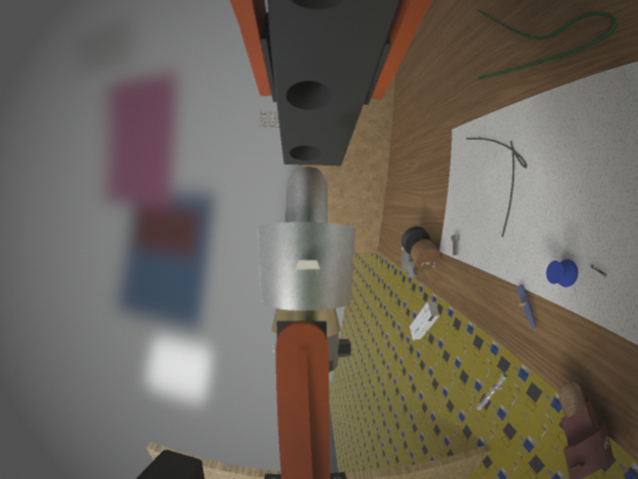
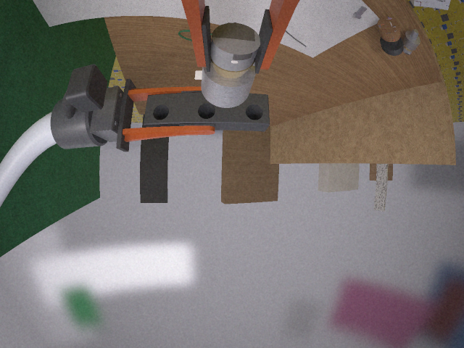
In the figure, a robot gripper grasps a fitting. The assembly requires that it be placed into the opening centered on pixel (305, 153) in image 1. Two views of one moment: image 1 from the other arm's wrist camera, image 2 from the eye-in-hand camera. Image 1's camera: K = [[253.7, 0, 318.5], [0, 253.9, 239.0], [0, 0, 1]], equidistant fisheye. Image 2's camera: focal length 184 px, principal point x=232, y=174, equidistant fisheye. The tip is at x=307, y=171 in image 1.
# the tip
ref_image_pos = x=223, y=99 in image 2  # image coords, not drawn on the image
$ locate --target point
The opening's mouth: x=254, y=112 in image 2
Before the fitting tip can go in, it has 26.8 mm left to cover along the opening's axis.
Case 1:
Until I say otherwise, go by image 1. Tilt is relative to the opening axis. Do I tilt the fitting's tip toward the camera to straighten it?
No.

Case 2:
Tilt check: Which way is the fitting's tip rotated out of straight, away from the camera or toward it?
The tip is rotated 5° toward the camera.

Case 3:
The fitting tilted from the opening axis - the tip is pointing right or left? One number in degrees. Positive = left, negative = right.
0

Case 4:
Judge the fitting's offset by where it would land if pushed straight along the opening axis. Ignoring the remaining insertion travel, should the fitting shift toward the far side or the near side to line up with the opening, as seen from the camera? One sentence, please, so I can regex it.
It should shift toward the far side.

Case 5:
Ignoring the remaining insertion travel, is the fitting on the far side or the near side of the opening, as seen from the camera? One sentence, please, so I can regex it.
It is on the near side.
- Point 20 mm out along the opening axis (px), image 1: x=304, y=185
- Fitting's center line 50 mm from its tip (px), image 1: x=306, y=293
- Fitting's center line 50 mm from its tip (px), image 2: x=229, y=67
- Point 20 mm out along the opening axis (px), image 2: x=257, y=104
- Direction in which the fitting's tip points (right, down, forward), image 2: [-0.13, 0.06, 0.99]
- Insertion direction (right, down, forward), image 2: [-0.05, 0.07, 1.00]
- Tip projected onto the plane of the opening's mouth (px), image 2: x=222, y=110
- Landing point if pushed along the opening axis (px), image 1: x=307, y=119
